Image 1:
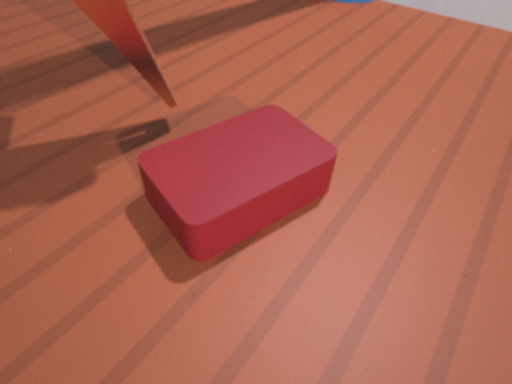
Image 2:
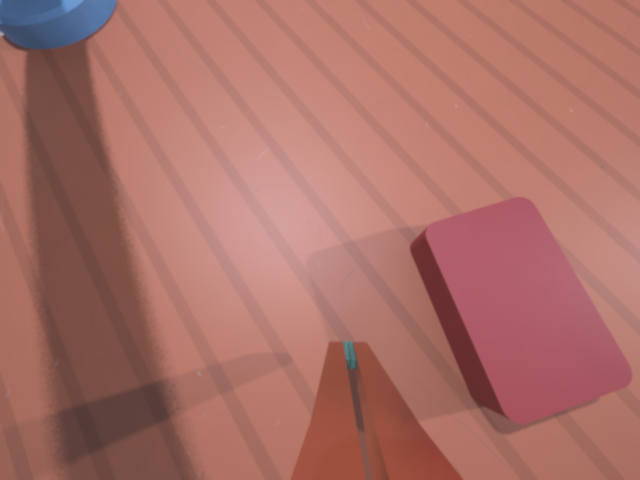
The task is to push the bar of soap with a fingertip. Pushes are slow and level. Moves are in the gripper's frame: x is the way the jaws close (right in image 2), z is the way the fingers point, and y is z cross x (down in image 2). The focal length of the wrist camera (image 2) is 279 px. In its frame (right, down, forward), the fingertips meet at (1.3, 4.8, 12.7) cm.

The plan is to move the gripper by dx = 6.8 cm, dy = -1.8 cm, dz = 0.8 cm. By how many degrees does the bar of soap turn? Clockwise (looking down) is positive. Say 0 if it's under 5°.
0

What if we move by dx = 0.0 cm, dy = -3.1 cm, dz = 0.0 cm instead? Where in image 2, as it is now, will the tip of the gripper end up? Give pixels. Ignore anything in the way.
(348, 279)

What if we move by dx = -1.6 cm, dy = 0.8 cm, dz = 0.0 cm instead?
(312, 361)

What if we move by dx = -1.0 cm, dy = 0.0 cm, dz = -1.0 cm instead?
(325, 357)

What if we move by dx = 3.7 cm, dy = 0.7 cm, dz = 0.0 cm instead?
(428, 362)

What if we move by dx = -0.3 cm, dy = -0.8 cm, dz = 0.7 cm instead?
(341, 322)
